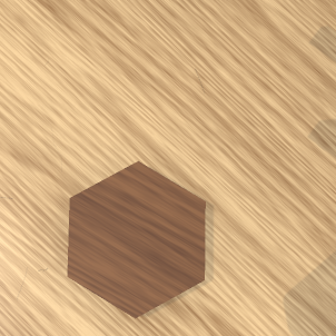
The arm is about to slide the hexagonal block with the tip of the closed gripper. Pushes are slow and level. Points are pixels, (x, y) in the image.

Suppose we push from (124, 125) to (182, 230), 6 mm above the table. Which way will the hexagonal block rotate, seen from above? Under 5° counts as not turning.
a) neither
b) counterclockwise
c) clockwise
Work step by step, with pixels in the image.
In the image, it goes mostly down.
The center of mass is at (135, 239).
The push's line passes right of the center of mass.
Pushing down, right of the center of mass, turns it clockwise.
Answer: c
